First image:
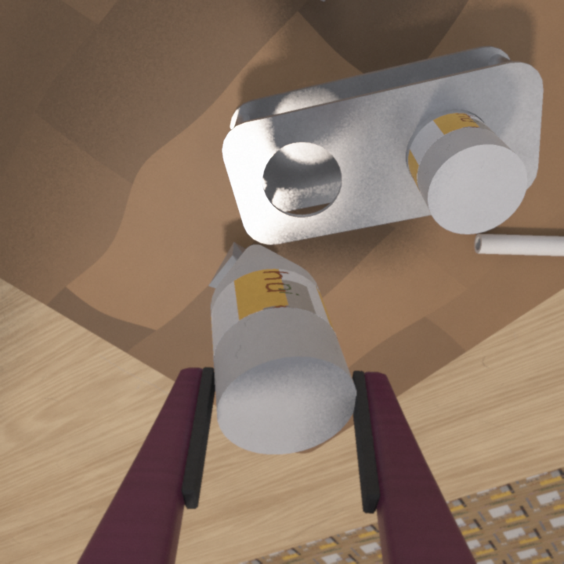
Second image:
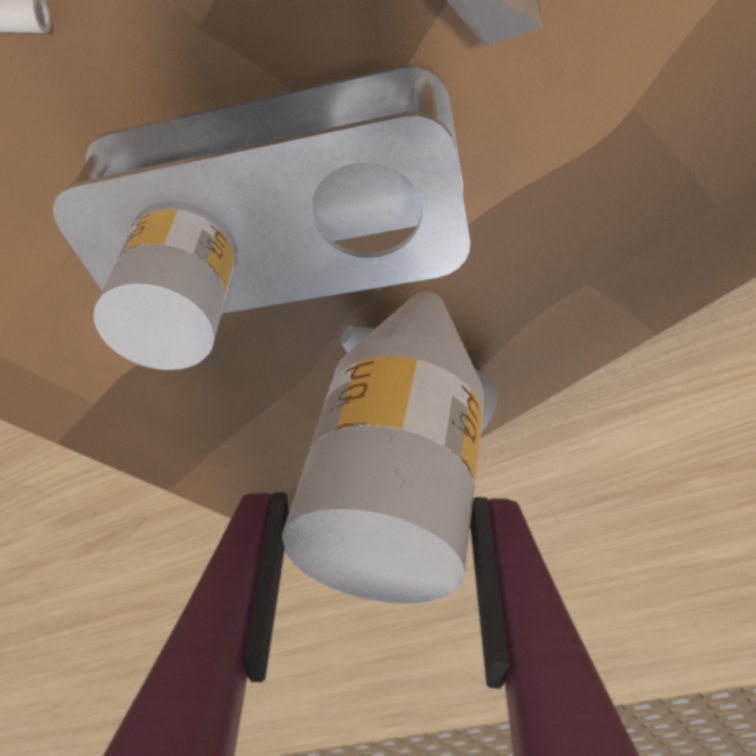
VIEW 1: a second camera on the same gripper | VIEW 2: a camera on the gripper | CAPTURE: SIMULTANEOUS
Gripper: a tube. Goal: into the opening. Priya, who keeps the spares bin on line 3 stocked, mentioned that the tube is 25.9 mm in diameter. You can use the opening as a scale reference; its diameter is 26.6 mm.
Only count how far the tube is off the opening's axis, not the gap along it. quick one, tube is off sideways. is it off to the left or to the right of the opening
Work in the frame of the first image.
to the left

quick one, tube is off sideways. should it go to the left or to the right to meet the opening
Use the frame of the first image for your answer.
to the right

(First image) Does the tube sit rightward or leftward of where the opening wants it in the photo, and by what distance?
Leftward, 12.9 mm

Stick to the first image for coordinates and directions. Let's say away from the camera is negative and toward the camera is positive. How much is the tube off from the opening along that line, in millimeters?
-5.3 mm

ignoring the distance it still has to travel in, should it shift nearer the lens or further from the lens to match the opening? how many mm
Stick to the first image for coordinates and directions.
nearer the lens, 5.3 mm

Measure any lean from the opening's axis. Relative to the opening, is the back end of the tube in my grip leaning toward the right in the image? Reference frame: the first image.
Yes

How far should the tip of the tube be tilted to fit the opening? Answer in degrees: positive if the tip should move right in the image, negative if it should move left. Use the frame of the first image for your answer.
+10°
